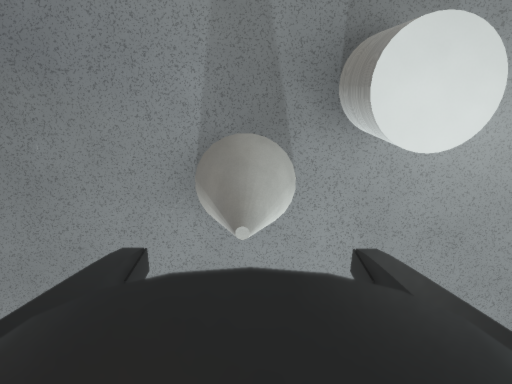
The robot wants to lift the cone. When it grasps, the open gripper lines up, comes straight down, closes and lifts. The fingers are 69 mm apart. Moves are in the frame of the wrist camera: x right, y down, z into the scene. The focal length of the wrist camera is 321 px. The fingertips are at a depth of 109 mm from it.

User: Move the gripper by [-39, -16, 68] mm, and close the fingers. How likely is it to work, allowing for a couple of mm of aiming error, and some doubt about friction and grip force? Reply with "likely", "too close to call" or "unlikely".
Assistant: unlikely
